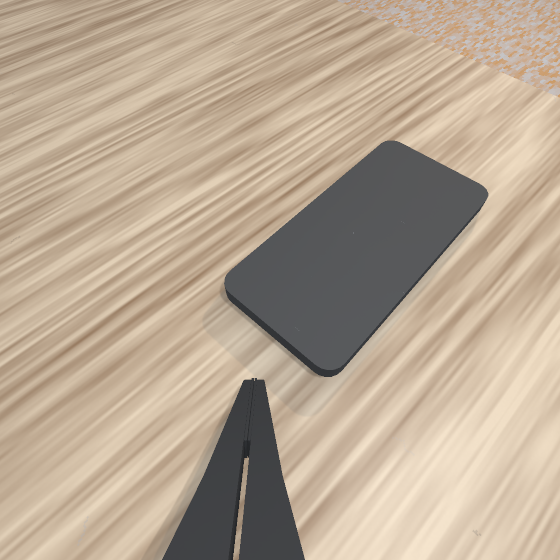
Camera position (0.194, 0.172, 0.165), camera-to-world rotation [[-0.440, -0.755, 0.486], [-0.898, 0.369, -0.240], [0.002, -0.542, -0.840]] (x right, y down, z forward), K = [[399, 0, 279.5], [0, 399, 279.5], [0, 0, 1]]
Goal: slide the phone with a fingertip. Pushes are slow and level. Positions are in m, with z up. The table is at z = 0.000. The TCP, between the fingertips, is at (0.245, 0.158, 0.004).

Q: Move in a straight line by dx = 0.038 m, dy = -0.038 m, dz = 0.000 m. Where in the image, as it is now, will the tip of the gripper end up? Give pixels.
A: (294, 280)

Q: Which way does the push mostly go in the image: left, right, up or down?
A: up

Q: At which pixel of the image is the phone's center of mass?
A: (364, 238)

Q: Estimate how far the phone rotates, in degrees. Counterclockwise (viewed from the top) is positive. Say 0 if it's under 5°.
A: -8

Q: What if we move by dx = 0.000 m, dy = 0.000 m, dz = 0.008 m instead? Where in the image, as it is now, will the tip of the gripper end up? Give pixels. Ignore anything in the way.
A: (253, 379)

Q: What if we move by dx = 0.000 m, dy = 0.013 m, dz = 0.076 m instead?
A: (189, 307)

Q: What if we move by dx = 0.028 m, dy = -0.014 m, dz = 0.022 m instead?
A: (253, 292)

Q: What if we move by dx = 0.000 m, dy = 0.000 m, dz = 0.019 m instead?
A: (251, 368)
